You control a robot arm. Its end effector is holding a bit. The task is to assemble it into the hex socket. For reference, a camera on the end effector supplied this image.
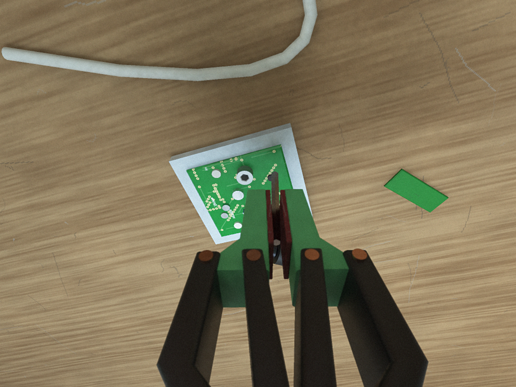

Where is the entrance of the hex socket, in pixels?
(244, 177)
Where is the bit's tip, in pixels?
(274, 174)
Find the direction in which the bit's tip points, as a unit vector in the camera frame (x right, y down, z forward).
[0.04, -0.61, 0.79]
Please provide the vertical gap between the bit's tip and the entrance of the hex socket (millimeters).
10 mm
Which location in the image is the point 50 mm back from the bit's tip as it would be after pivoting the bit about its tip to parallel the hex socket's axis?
(281, 240)
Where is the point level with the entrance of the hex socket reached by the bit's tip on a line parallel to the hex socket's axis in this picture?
(273, 164)
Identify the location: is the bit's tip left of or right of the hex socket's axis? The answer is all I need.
right
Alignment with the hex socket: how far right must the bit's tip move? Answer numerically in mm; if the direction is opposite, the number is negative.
-17
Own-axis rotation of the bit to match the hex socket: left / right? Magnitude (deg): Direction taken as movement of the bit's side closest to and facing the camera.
Hard to tell from this view: probably between 23 deg left and 16 deg right. I'd look again from closer, or from another side.
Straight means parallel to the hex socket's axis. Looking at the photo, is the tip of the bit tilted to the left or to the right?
To the right.
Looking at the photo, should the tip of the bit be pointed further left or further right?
It should be pointed further left.
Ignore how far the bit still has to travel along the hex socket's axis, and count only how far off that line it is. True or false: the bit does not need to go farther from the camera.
False
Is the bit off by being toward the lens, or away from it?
Toward the lens, 9 mm.
